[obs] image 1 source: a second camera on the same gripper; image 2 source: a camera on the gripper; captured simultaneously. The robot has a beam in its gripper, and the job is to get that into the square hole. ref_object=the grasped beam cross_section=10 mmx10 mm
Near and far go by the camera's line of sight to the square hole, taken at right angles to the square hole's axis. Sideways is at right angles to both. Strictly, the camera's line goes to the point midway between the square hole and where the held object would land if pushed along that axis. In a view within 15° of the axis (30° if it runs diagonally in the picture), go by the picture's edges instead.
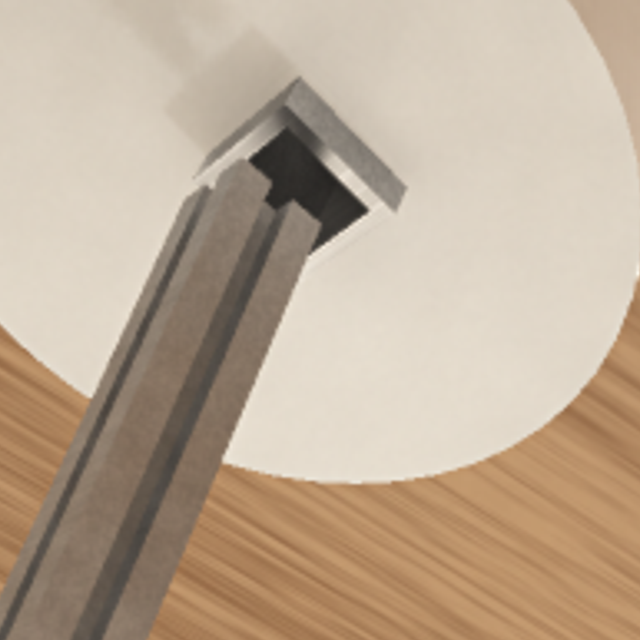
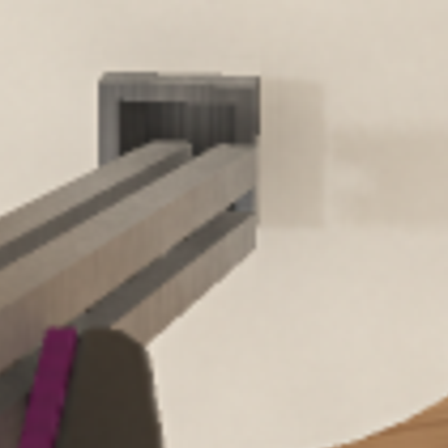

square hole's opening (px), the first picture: [292, 198]
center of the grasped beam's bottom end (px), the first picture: [252, 211]
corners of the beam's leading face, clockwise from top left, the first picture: [184, 198], [242, 156], [321, 224], [262, 262]
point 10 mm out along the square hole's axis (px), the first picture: [261, 260]
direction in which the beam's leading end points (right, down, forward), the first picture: [0.31, -0.87, 0.39]
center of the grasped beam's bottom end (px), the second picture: [204, 195]
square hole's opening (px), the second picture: [176, 159]
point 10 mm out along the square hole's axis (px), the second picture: [163, 187]
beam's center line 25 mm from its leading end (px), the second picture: [142, 236]
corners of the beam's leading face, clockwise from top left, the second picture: [153, 140], [258, 146], [255, 249], [151, 244]
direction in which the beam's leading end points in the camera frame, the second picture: [0.09, -0.14, 0.99]
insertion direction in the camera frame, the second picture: [0.00, -0.28, 0.96]
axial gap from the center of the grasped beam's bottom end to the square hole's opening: 7.3 mm
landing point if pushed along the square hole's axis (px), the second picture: [212, 174]
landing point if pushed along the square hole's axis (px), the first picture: [276, 165]

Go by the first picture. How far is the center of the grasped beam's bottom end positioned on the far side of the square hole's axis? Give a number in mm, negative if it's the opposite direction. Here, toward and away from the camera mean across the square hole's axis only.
-2.5

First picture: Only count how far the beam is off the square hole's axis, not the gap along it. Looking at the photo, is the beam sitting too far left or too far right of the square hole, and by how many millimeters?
Too far left, 2.9 mm

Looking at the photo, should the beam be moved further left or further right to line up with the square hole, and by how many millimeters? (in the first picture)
Further right, 2.9 mm

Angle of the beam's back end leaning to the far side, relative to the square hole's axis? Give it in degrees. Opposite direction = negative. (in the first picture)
9

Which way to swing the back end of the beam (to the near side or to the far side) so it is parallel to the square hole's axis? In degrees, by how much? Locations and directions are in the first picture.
9 deg to the near side
